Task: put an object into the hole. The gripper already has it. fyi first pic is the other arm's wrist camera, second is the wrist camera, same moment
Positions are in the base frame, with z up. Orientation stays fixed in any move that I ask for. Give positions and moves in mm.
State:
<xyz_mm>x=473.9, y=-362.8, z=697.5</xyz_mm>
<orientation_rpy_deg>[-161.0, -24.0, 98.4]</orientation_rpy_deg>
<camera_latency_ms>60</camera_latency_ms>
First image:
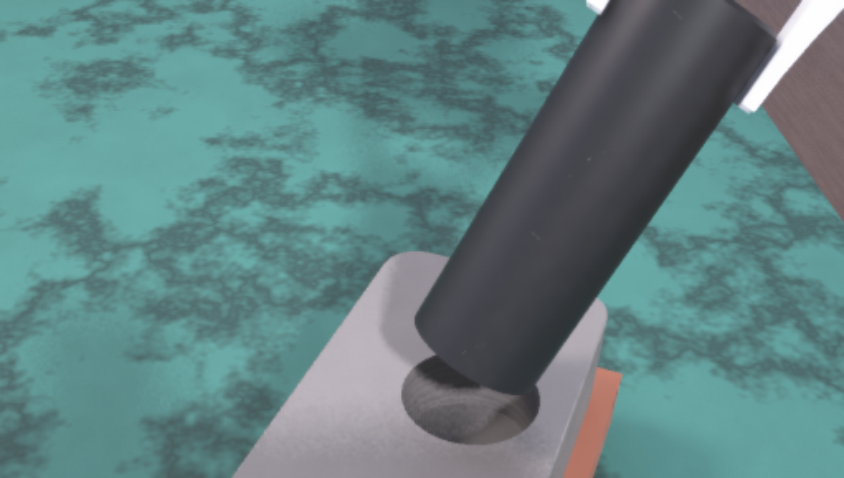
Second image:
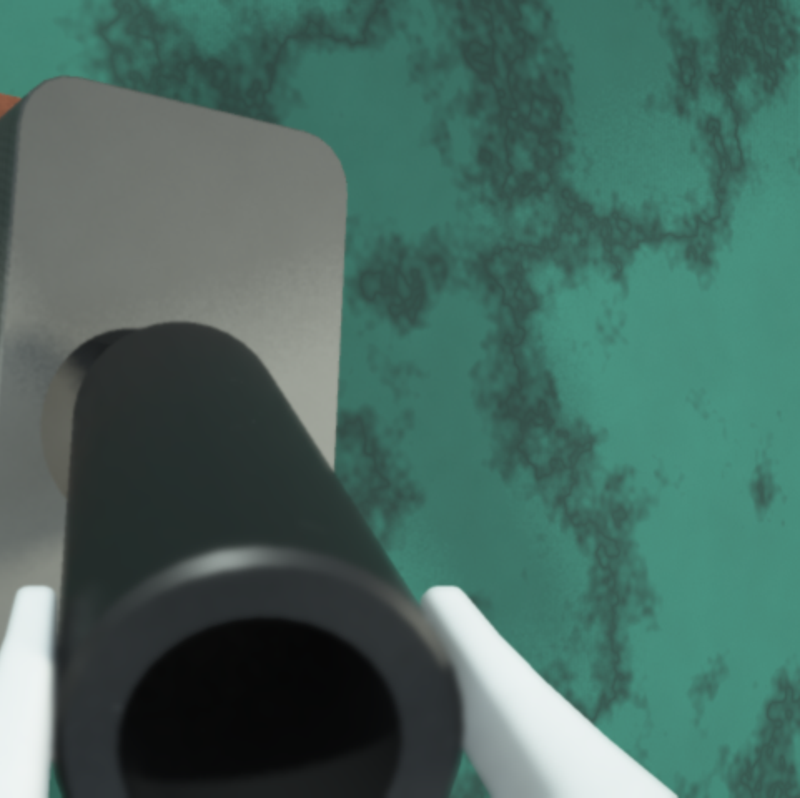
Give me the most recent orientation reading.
[-161.0, -24.0, 98.4]
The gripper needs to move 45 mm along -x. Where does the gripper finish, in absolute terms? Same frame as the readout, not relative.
x=428.9, y=-362.8, z=697.5
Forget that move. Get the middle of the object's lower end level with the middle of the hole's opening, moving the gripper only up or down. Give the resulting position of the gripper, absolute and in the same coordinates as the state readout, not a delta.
x=473.9, y=-362.8, z=682.2
